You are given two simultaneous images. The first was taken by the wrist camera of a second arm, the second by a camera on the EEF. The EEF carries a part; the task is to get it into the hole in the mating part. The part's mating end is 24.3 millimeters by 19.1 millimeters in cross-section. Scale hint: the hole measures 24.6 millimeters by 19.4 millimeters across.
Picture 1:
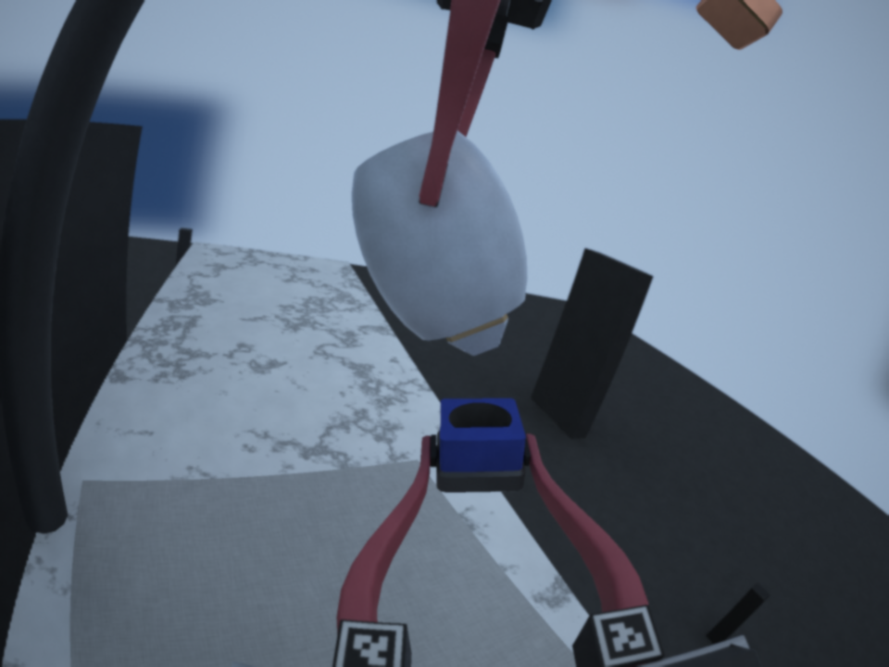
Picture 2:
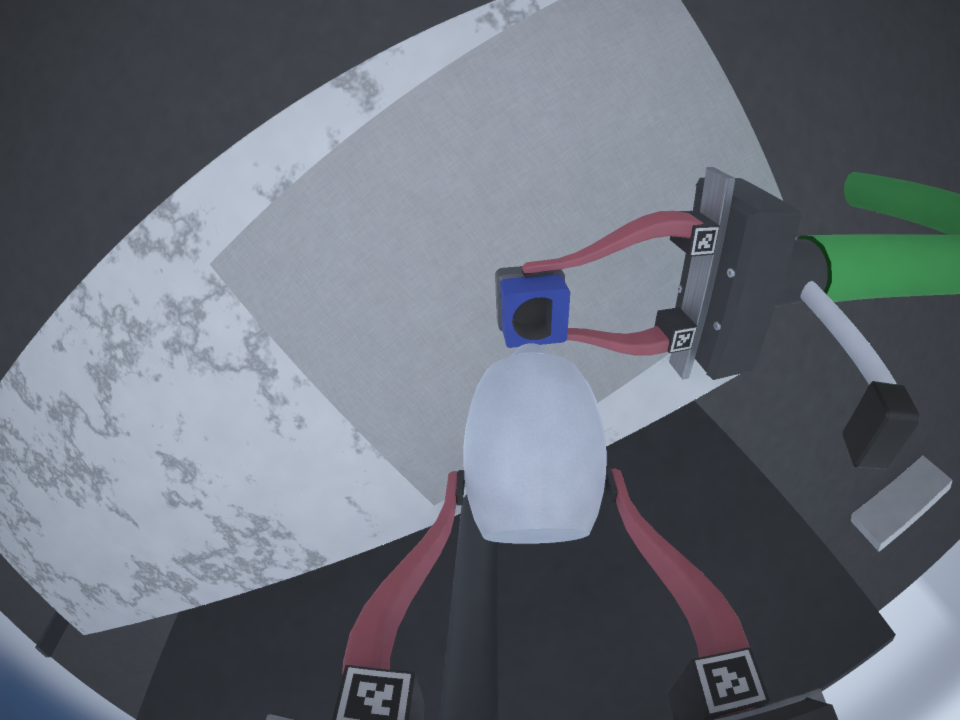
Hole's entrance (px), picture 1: (480, 417)
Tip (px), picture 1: (485, 349)
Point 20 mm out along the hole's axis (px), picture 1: (482, 371)
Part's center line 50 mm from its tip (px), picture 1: (435, 224)
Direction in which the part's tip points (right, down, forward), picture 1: [0.37, 0.91, 0.20]
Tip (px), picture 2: (530, 350)
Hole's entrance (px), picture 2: (537, 319)
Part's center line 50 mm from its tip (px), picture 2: (534, 463)
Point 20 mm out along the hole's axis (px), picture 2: (546, 344)
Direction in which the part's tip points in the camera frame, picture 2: [0.01, -0.87, 0.49]
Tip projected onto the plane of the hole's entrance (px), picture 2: (520, 318)
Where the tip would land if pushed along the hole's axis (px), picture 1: (482, 407)
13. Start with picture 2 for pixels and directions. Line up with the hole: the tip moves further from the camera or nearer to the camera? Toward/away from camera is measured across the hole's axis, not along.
Further
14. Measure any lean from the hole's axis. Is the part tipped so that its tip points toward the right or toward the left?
Its tip points toward the right.
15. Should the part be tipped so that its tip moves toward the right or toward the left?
Its tip should move toward the left.
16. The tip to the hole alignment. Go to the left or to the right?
Right
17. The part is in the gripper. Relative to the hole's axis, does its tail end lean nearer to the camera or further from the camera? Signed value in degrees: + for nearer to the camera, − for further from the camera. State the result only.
-19
